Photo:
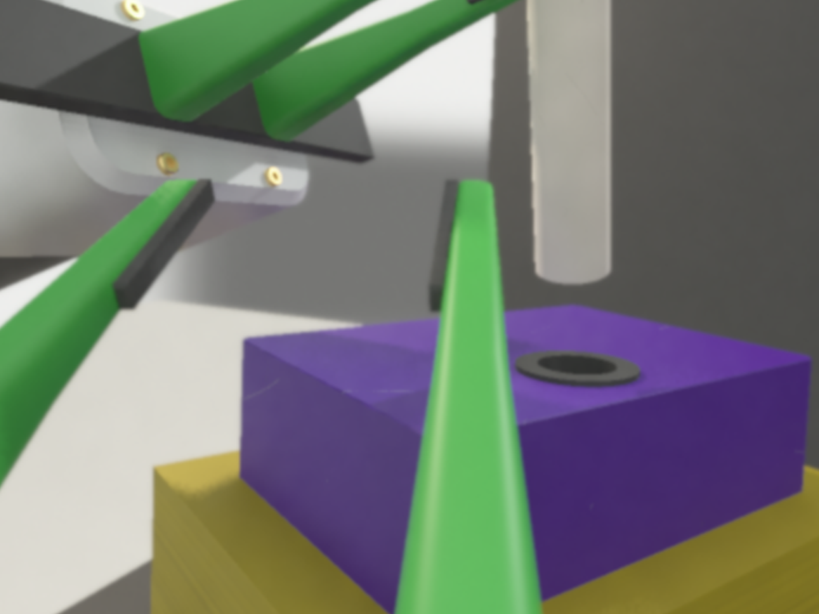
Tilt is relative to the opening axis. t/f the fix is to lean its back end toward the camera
false

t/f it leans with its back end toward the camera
true

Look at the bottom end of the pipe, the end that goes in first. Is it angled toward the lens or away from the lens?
away

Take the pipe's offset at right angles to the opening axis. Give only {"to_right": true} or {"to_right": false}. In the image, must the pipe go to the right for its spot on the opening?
{"to_right": true}

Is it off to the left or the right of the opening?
left

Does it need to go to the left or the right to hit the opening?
right

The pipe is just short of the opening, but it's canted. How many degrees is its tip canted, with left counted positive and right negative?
-3°
